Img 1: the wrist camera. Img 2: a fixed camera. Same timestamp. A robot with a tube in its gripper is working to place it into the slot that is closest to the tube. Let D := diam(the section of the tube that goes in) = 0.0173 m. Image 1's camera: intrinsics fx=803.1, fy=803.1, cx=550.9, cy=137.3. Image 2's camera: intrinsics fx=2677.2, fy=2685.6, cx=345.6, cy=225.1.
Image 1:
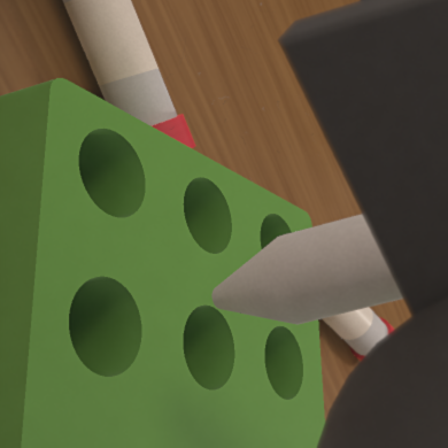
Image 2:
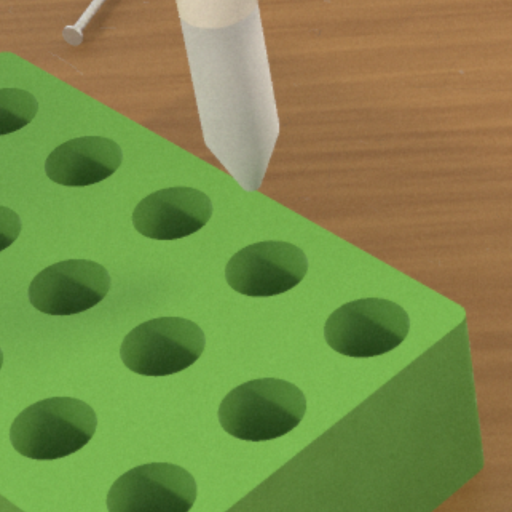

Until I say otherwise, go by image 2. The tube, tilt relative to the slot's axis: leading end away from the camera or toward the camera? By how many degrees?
0°
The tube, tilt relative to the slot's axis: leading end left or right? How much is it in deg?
0°
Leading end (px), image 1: [218, 298]
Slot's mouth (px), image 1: [107, 325]
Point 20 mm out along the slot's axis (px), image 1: [196, 302]
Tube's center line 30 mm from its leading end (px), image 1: [360, 261]
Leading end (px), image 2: [251, 185]
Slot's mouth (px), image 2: [266, 268]
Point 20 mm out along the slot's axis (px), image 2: [254, 203]
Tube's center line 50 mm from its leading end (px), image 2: [218, 9]
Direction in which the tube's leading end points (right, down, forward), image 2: [0.12, 0.76, 0.64]
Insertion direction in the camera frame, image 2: [0.12, 0.76, 0.64]
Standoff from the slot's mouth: 25.1 mm
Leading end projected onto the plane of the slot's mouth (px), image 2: [266, 266]
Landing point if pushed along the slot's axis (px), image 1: [105, 326]
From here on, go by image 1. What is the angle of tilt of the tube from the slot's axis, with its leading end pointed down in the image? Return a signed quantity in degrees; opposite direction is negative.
0
